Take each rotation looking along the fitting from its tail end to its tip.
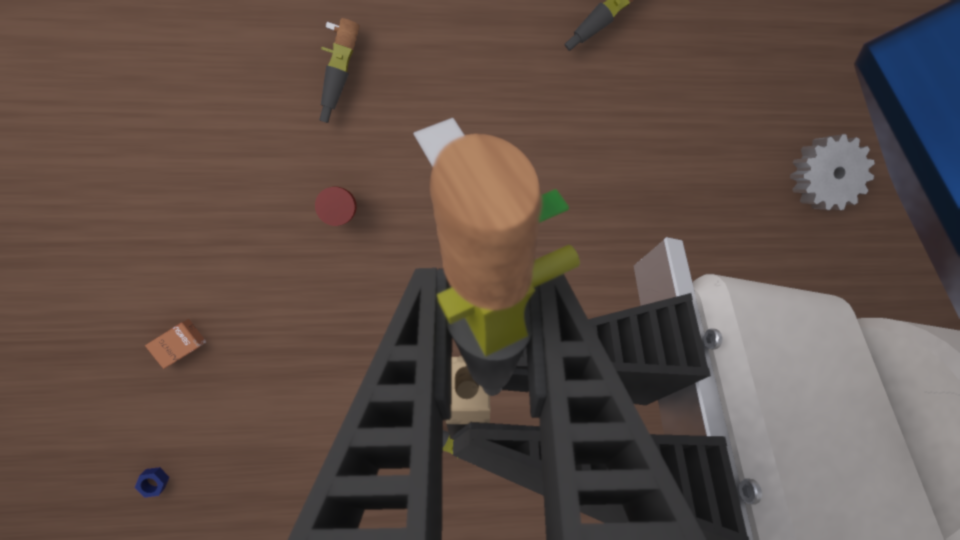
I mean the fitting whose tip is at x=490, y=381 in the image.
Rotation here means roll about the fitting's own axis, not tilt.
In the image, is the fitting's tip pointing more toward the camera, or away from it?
away
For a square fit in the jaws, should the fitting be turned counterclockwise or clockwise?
clockwise
